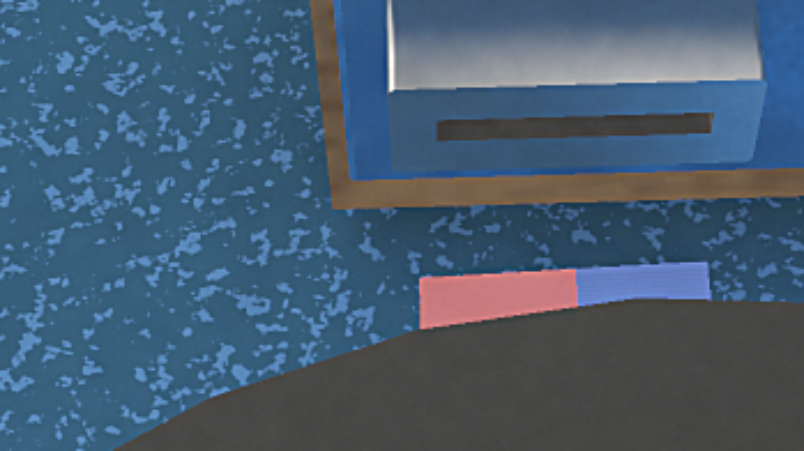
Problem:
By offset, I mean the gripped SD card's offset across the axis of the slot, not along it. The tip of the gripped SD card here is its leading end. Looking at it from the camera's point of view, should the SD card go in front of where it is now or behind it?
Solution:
behind

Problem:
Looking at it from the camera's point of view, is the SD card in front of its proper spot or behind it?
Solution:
front

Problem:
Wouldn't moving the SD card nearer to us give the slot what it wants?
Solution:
No

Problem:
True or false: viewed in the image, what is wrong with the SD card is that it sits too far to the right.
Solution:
False

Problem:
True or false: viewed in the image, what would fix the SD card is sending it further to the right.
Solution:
True

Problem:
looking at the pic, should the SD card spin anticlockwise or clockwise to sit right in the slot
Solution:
clockwise

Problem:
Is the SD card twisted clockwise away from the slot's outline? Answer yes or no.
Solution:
No

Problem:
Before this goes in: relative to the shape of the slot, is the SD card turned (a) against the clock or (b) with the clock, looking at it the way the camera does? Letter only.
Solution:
a
